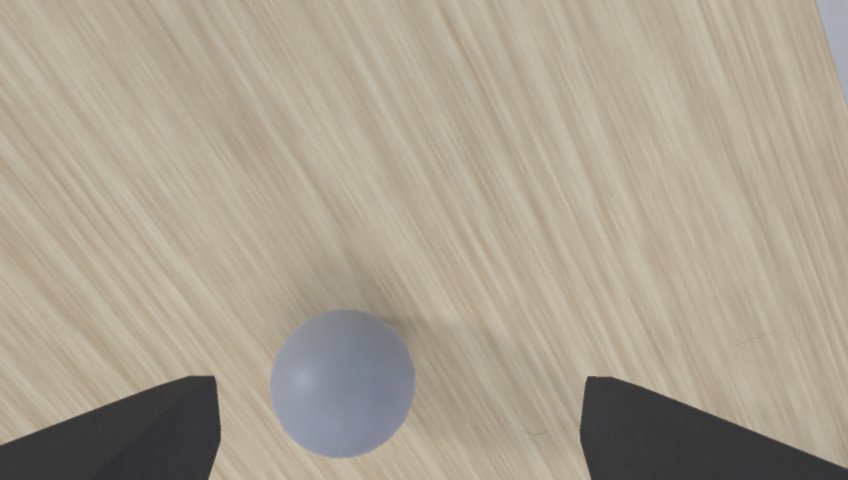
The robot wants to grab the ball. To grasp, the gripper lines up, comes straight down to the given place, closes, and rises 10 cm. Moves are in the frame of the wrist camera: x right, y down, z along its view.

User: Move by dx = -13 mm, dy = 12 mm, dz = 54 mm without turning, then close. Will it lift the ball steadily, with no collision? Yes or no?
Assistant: Yes

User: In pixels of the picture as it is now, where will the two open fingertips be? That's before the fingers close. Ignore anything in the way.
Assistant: (243, 391) and (491, 391)
